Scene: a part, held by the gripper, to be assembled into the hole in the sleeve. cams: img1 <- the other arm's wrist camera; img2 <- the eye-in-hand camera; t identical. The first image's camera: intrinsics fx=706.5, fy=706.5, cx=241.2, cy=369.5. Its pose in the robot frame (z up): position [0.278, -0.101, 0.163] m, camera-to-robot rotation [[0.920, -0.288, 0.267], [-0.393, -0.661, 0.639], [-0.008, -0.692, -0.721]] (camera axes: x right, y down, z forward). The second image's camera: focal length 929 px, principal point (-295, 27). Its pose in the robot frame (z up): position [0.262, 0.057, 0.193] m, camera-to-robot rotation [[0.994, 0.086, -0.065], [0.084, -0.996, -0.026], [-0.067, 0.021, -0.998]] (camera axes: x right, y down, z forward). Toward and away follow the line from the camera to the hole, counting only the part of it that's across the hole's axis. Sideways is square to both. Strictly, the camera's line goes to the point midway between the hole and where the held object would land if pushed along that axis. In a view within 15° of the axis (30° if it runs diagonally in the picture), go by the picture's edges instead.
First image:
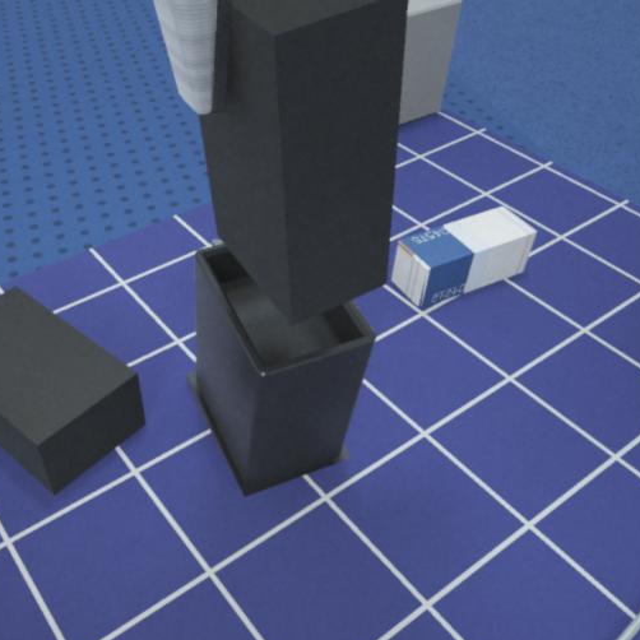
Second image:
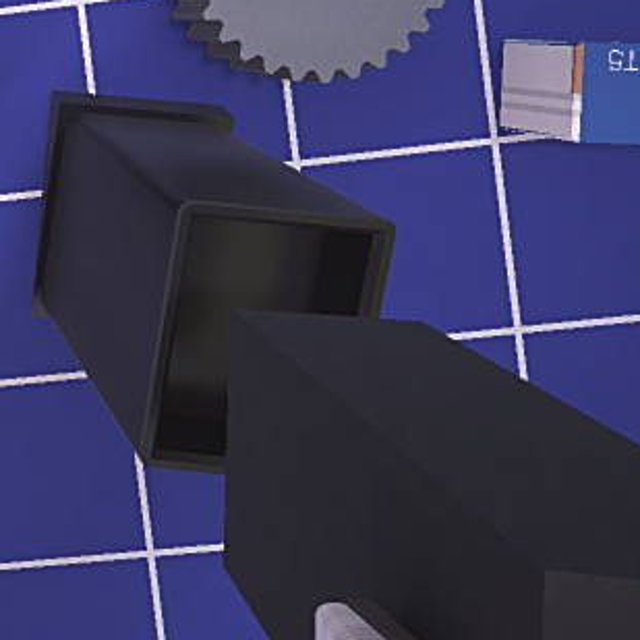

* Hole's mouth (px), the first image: (282, 292)
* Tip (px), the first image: (297, 258)
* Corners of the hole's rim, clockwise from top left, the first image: (205, 254), (295, 231), (364, 333), (266, 364)
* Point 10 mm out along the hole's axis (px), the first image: (286, 262)
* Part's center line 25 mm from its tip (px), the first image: (292, 156)
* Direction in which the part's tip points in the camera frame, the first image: [0.10, 0.65, 0.75]
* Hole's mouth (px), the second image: (265, 348)
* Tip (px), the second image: (320, 445)
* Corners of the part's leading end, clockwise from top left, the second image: (230, 308), (421, 321), (412, 586), (222, 565)
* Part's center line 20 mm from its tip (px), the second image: (409, 532)
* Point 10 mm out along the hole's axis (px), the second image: (303, 384)
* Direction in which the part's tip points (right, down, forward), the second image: [0.17, -0.02, 0.99]
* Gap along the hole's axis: 15.9 mm
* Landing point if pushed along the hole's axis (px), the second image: (257, 381)
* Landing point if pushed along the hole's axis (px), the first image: (290, 308)
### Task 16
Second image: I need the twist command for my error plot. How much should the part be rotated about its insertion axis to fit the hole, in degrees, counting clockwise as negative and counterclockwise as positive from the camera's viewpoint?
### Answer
-4°
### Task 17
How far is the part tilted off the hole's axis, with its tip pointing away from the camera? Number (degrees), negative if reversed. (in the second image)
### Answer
9
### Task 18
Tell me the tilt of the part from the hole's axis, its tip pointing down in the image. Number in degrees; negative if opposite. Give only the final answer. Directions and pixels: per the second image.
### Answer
1
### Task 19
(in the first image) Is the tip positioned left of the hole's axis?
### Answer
No
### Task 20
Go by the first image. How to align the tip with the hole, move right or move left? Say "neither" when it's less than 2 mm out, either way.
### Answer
Left
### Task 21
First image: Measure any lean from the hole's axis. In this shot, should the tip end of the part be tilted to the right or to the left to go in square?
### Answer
It should be tilted to the left.
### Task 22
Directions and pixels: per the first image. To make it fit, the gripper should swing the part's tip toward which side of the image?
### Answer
Left
